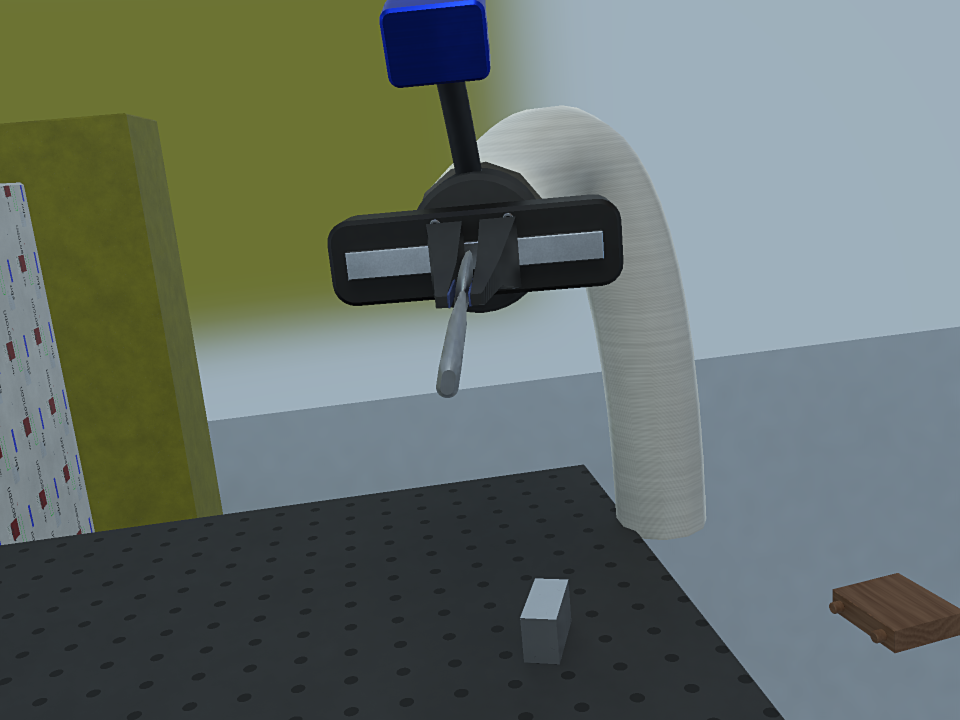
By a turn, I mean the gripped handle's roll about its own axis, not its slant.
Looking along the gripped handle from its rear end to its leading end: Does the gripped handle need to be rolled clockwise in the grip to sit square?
Yes
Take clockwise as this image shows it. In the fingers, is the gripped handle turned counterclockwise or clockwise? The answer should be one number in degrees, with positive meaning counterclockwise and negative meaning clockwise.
-14
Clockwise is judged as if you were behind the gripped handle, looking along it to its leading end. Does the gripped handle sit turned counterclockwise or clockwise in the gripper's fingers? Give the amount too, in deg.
Counterclockwise, 14°
